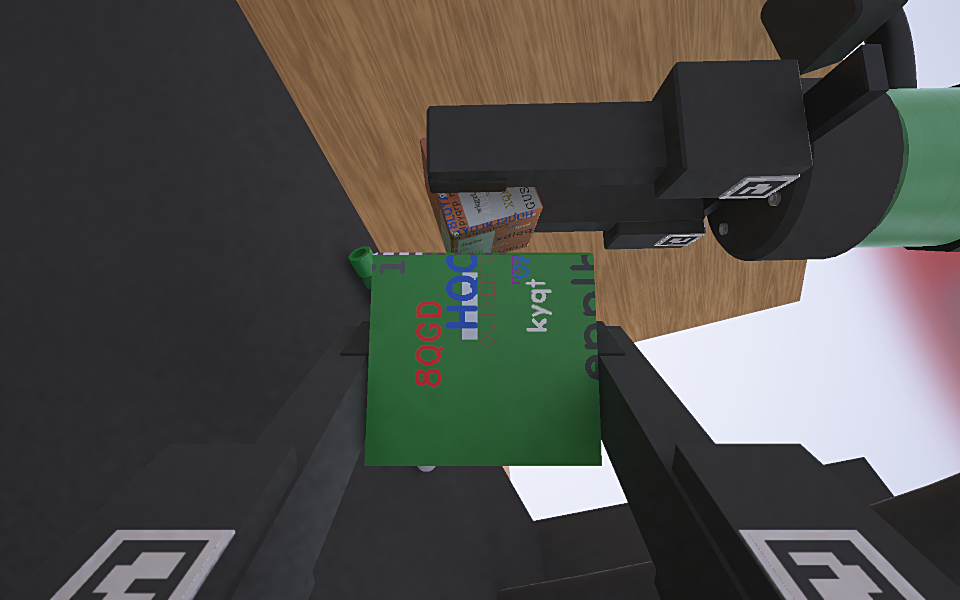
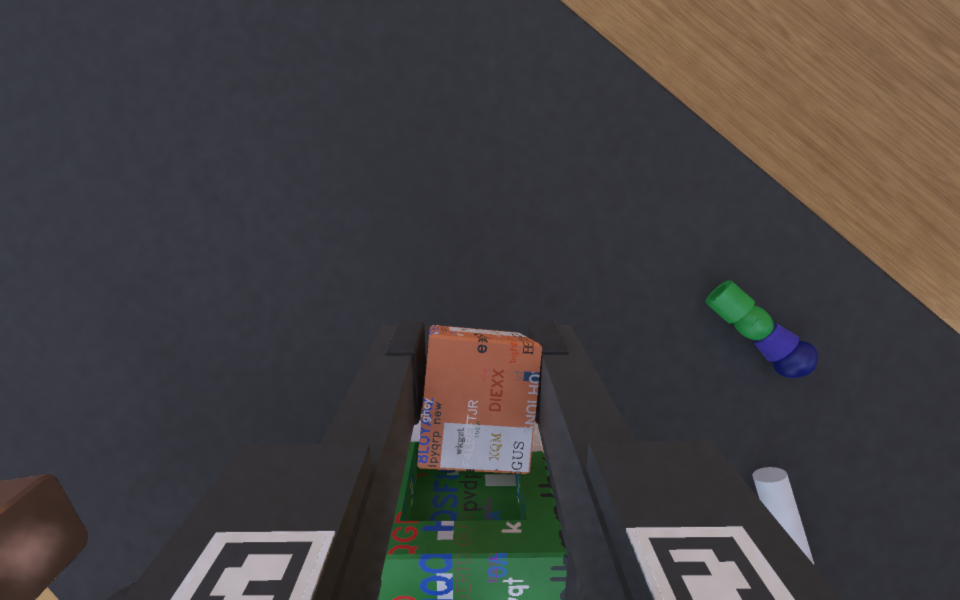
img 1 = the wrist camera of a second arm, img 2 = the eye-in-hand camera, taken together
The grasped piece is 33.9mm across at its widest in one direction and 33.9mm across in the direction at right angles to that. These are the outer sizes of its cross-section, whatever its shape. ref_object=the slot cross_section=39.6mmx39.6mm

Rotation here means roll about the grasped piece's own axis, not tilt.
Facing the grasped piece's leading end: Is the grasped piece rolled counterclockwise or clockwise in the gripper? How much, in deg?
5° clockwise
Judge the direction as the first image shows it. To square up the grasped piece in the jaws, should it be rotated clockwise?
no
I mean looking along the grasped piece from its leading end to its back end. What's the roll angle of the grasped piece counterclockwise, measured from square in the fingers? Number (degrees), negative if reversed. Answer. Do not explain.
-5
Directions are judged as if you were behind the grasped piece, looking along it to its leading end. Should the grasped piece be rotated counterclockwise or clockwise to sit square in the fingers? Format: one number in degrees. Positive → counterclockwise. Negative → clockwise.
-5
